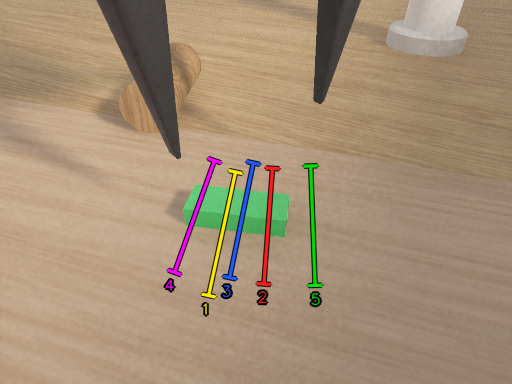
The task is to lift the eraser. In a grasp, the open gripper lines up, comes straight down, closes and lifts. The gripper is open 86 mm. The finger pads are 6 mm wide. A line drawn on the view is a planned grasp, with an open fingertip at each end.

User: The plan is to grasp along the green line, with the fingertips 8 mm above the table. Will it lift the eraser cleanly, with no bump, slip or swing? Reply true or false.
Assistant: false
